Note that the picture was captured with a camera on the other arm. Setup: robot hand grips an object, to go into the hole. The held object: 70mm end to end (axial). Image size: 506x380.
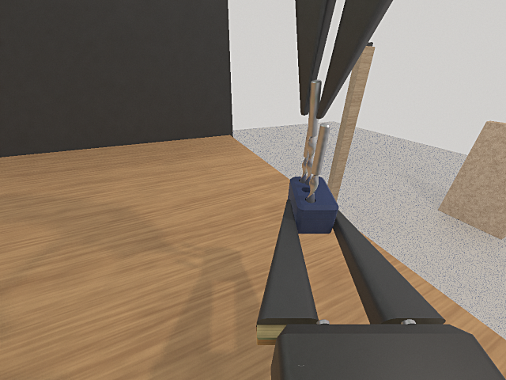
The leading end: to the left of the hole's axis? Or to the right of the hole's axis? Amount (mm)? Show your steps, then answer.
Leading end at (308,184), hole at (306,189)
Gap along the axis ≈ 2.9 mm
Pushed straight in, it lands at (308,187)
Its miss has a component of 1.3 px to the right
Scale that way ≈ 1.37 px/mm
Offset = 1.3 / 1.37 = 0.9 mm
=> Right, 0.9 mm
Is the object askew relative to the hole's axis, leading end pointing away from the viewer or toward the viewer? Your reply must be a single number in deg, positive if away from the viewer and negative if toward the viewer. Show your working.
If it were straight, the object would be seen about 58° from end-on
It's seen about 54° from end-on
Its tail end leans 58 - 54 = 4° toward the viewer, so its leading end points away from the viewer
=> 4
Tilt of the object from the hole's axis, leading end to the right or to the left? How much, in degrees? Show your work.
Leading end at (308,184)
50 mm back along its center line: (313,117)
If it were straight, that would be at (321,116)
The difference has a component of 7.6 px to the left
At about 1.7 px/mm, that's 7.6 / 1.7 = 4.5 mm
Its tail end leans asin(4.5 / 50) = 5° that way, so its leading end points to the right
=> Right, 5°
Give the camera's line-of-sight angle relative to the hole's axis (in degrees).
56°
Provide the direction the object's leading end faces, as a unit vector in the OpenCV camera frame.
[0.11, 0.79, 0.60]
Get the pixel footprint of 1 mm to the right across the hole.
1.4
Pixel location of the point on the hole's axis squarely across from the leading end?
(307,186)
